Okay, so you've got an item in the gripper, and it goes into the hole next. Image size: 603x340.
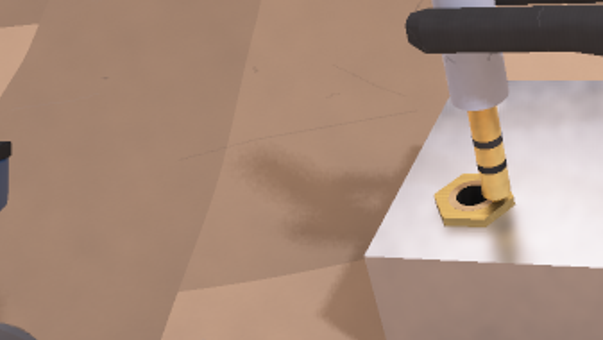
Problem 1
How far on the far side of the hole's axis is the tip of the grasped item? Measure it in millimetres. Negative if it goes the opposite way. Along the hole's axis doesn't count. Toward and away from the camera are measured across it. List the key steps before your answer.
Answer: Bottom at (497, 195), hole at (473, 195)
Gap along the axis ≈ 0.6 mm
Pushed straight in, it lands at (498, 199)
Its miss has a component of 8.8 px toward the camera
Scale that way ≈ 4.84 px/mm
Offset = 8.8 / 4.84 = 1.8 mm
Final answer: -1.8
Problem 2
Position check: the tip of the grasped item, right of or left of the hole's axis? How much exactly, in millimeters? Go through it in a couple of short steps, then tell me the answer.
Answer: Bottom at (497, 195), hole at (473, 195)
Gap along the axis ≈ 0.6 mm
Pushed straight in, it lands at (498, 199)
Its miss has a component of 23.6 px right
Scale that way ≈ 8.21 px/mm
Offset = 23.6 / 8.21 = 2.9 mm
Final answer: 2.9 mm right
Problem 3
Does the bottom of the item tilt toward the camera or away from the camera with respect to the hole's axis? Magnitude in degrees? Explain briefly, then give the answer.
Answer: If it were straight, the item would be seen about 55° from end-on
It's seen about 55° from end-on
Its rear end leans 55 - 55 = 0°
Final answer: 0°
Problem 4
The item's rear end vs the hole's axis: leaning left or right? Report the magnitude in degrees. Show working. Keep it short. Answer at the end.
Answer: Bottom at (497, 195)
10 mm back along its center line: (484, 124)
If it were straight, that would be at (483, 125)
The difference has a component of 1.5 px right
At about 8.54 px/mm, that's 1.5 / 8.54 = 0.2 mm
Its rear end leans asin(0.2 / 10) = 1° that way, so its bottom points left
Final answer: 1° right
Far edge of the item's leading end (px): (496, 189)
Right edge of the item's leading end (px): (507, 193)
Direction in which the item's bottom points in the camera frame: [0.15, 0.90, 0.41]
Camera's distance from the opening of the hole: 13.8 cm
